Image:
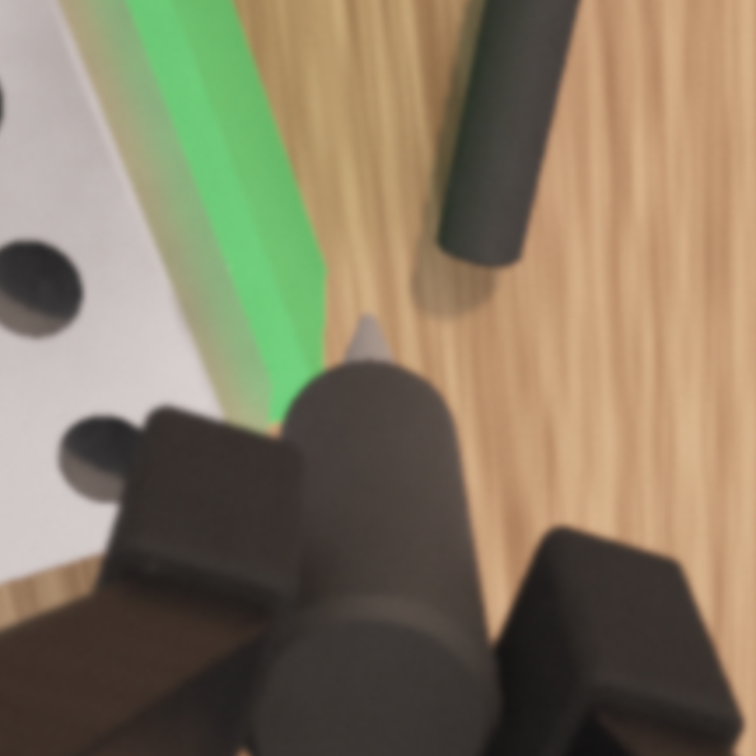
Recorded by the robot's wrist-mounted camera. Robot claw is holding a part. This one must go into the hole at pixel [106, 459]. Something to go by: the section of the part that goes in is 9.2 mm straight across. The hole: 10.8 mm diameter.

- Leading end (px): x=368, y=321
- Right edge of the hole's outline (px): x=155, y=468
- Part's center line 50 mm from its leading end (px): x=368, y=494
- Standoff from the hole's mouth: 3.0 mm
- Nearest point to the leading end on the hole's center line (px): x=102, y=470
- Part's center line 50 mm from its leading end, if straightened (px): x=376, y=528
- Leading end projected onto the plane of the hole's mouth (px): x=367, y=312
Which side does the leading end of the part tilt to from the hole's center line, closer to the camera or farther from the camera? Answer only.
Farther
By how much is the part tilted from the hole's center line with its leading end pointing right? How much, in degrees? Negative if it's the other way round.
1
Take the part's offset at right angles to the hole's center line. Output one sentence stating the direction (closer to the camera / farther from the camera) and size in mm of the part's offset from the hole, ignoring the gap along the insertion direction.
The part is 22.1 mm closer to the camera.
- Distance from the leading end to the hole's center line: 33.4 mm
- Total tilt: 3 deg
